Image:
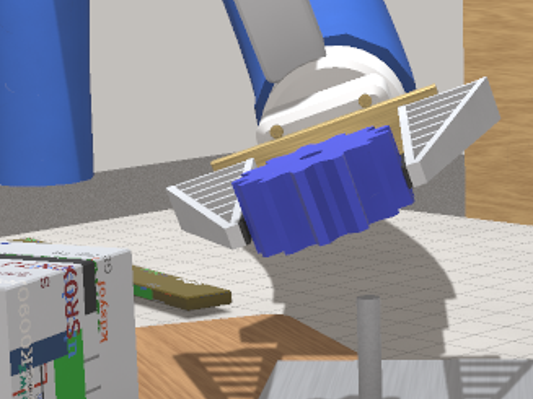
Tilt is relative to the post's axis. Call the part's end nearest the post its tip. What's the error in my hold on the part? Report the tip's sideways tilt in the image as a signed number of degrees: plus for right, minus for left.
18°
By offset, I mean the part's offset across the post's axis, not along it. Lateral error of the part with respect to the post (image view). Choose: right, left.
Left
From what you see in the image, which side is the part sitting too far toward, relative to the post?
The left
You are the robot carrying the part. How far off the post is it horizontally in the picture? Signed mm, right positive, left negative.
-9.3 mm
